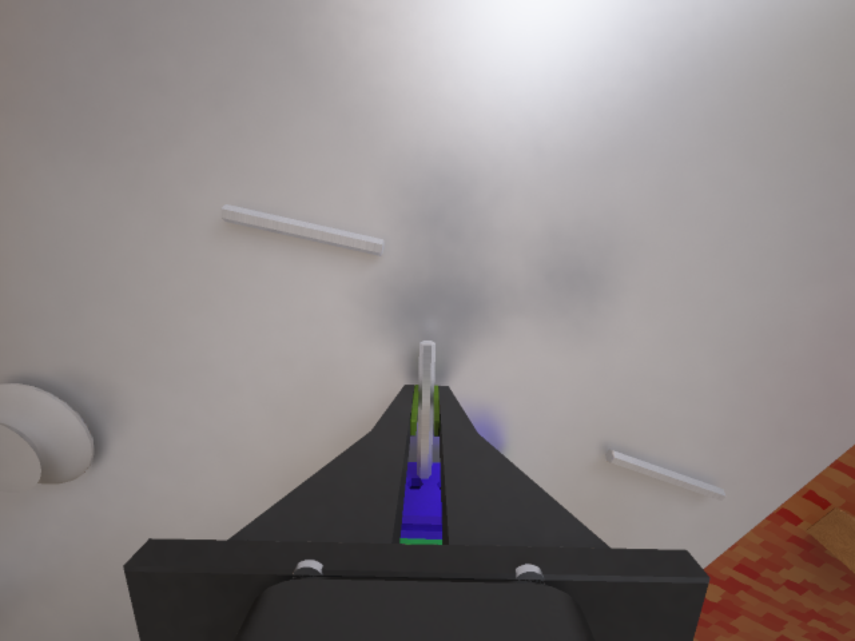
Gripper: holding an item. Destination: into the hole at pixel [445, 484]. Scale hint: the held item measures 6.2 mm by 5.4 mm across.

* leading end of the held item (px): (424, 475)
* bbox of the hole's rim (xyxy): [436, 479, 453, 490]
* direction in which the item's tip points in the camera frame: [-0.03, 0.97, 0.24]
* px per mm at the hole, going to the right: 2.4
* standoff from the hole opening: 1 mm
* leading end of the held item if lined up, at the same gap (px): (445, 482)
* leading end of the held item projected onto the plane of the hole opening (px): (424, 477)

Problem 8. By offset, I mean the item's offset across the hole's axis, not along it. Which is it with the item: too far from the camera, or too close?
Too far from the camera, 4 mm.

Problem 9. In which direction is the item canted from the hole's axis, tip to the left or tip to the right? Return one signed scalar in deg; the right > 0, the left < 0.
0

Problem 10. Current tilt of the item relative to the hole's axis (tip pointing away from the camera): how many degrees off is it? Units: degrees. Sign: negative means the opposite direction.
-5

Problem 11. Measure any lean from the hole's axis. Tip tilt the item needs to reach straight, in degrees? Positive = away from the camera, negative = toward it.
+5°
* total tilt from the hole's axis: 5°
